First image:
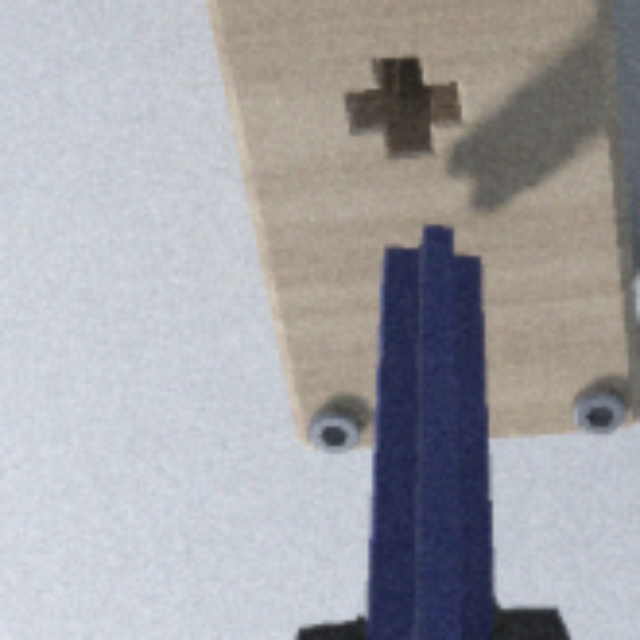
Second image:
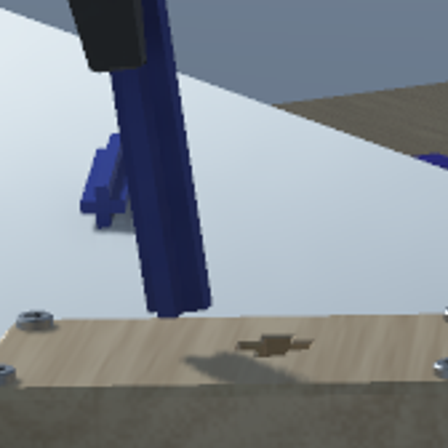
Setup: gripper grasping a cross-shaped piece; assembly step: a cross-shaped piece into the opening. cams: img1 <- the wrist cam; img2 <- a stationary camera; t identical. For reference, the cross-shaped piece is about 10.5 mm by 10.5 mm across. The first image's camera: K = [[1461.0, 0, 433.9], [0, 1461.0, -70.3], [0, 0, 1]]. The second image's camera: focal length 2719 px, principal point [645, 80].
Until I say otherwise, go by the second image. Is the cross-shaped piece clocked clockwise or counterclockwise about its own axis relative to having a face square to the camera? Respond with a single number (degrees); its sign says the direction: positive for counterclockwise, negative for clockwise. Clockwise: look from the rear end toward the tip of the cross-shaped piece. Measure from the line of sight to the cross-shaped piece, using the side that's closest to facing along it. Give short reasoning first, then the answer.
Across its tip, its midline runs from [151, 309] to [208, 308]
Square to the camera, that would run from [148, 314] to [211, 303]
So it's rolled about 27° clockwise
Final answer: -27

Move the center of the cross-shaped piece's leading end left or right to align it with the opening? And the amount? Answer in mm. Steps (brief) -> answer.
Tip at [180, 308], opening at [274, 345]
Gap along the axis ≈ 7.0 mm
Pushed straight in, it lands at [181, 348]
Its miss has a component of 92.7 px left
Scale that way ≈ 6.02 px/mm
Offset = 92.7 / 6.02 = 15.4 mm
Final answer: Right, 15.4 mm

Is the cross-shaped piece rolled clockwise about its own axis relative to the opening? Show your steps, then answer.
Across its tip, its midline runs from [151, 309] to [208, 308]
Matched to the opening, that would run from [149, 312] to [211, 305]
So it's rolled about 16° clockwise
Final answer: Yes

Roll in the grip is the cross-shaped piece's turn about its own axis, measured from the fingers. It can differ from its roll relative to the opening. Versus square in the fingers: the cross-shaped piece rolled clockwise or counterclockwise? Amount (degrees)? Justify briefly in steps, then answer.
Across its tip, its midline runs from [151, 309] to [208, 308]
Square in the fingers, that would run from [149, 312] to [211, 305]
So it's rolled about 16° clockwise
Final answer: Clockwise, 16°

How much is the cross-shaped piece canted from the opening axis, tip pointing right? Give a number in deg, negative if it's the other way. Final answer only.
+6

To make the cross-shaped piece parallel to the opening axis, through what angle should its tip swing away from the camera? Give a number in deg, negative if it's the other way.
0

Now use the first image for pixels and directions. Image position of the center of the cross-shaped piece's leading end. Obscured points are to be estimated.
[431, 262]

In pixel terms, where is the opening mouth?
[405, 107]

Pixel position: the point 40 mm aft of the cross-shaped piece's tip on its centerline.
[430, 588]

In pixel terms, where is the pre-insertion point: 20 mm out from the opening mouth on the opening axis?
[394, 214]

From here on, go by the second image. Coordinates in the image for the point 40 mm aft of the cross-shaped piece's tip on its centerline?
[144, 77]

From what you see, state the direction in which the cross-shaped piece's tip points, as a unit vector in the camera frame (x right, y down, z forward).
[0.11, 0.97, 0.21]

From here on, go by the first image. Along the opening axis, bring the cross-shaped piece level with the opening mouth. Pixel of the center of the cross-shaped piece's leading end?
[433, 224]
